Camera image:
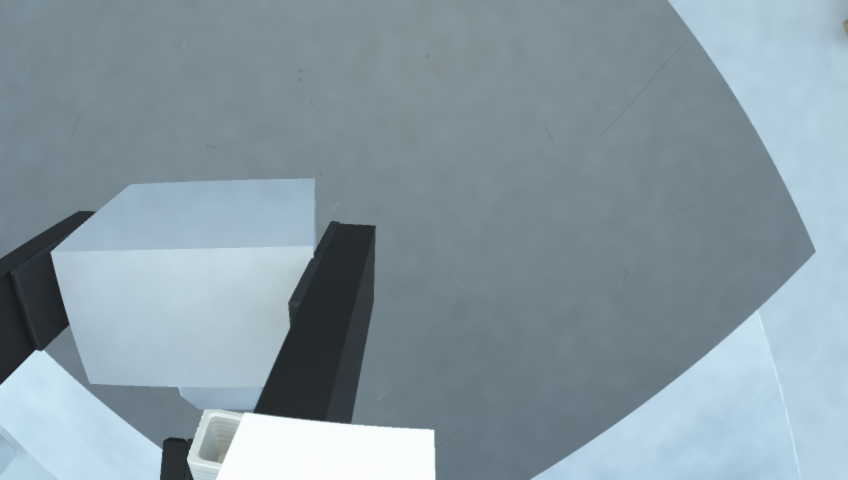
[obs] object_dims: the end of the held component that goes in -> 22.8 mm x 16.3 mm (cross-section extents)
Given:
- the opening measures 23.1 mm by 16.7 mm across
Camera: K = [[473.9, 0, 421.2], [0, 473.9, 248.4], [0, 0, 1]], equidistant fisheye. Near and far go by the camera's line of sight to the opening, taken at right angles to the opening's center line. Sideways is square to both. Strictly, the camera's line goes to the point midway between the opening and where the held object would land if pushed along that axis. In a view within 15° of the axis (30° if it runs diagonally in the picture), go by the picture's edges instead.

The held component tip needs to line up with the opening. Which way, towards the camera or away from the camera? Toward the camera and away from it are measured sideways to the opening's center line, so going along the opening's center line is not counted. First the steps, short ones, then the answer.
Tip at (228, 395), opening at (240, 441)
Gap along the axis ≈ 16.7 mm
Pushed straight in, it lands at (233, 430)
Its miss has a component of 11.5 px away from the camera
Scale that way ≈ 2.66 px/mm
Offset = 11.5 / 2.66 = 4.3 mm
Final answer: towards

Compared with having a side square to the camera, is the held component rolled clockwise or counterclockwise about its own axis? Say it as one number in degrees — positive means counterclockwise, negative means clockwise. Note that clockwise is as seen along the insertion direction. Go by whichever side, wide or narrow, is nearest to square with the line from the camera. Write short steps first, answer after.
Across its tip, its midline runs from (199, 395) to (257, 394)
Square to the camera, that would run from (199, 400) to (256, 389)
So it's rolled about 15° clockwise
Final answer: -15

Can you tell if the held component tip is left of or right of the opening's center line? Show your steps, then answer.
Tip at (228, 395), opening at (240, 441)
Gap along the axis ≈ 16.7 mm
Pushed straight in, it lands at (233, 430)
Its miss has a component of 5.1 px left
Scale that way ≈ 3.25 px/mm
Offset = 5.1 / 3.25 = 1.6 mm
Final answer: left

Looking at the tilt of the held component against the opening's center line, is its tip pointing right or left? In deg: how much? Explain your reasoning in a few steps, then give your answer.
Tip at (228, 395)
50 mm back along its center line: (200, 224)
If it were straight, that would be at (213, 239)
The difference has a component of 12.9 px left
At about 4.38 px/mm, that's 12.9 / 4.38 = 2.9 mm
Its rear end leans asin(2.9 / 50) = 3° that way, so its tip points right
Final answer: right, 3°

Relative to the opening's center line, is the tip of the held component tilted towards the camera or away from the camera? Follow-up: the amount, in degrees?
towards, 9°

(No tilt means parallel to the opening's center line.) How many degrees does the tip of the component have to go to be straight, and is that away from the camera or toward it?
9°, away from the camera

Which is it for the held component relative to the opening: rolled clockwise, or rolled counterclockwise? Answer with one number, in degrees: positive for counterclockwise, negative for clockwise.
9

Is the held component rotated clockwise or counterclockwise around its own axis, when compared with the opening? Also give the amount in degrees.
counterclockwise, 9°

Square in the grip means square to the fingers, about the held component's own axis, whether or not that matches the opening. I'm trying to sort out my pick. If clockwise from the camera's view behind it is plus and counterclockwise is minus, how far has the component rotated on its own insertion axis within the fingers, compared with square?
-12°

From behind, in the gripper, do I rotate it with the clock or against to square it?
with

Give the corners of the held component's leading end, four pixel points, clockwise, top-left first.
(202, 381), (259, 381), (255, 409), (195, 409)

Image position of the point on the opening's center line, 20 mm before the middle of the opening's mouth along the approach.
(234, 398)

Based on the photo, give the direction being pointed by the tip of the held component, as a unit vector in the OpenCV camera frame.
[-0.06, 0.92, 0.39]

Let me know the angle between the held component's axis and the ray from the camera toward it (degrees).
50°
